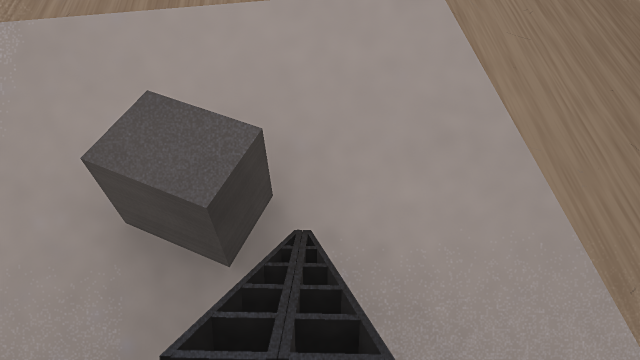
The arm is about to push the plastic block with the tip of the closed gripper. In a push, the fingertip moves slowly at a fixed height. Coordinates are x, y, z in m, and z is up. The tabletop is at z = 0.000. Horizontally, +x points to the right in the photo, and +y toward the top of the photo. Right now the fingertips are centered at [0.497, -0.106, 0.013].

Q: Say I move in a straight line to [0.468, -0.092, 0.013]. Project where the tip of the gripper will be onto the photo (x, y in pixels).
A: [225, 202]

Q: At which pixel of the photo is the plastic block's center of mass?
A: [188, 179]

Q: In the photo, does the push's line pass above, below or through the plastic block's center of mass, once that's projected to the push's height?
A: Through it

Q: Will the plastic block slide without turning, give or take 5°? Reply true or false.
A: true

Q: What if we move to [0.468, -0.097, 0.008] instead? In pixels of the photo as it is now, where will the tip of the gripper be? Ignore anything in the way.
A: [224, 221]

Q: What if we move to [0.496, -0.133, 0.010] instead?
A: [296, 315]

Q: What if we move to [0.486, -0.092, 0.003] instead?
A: [275, 217]
